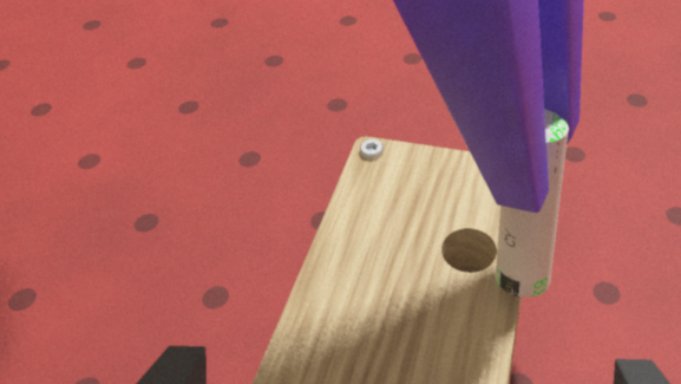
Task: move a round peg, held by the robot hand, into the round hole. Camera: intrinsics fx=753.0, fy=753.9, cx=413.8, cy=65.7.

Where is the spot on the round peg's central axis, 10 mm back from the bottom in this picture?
[525, 246]

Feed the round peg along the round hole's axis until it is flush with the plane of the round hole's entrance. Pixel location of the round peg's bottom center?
[521, 287]

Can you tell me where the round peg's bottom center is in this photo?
[522, 282]

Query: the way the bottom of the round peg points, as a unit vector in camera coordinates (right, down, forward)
[-0.01, 0.89, 0.45]

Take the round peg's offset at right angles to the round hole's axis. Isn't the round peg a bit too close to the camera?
Yes

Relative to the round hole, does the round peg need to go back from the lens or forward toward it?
Back from the lens, 9.0 mm.

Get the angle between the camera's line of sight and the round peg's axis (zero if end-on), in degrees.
48

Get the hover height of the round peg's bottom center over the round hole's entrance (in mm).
2.0

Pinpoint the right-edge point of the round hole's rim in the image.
[496, 252]

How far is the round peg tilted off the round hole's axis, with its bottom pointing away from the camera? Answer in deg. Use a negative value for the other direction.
-11

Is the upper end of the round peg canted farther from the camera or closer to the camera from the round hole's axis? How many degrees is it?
11° farther

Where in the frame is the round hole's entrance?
[469, 249]
